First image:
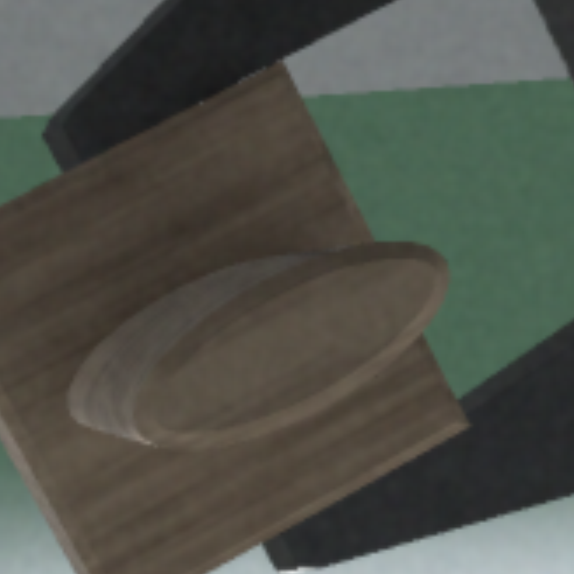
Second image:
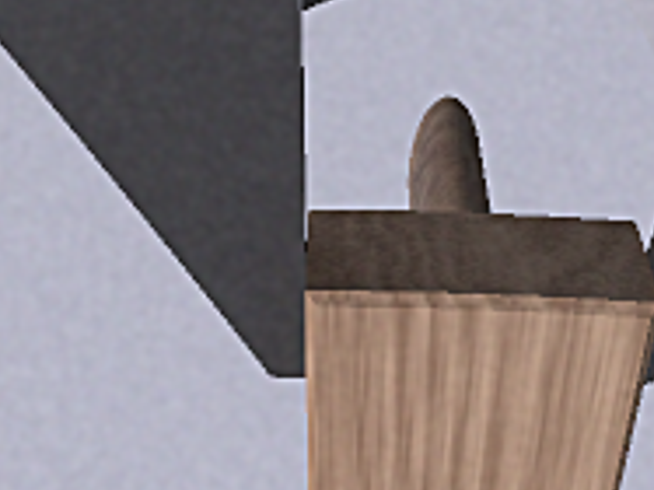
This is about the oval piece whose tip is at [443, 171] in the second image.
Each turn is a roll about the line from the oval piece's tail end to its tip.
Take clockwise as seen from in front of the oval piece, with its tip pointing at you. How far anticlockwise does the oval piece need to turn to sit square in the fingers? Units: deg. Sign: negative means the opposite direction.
0
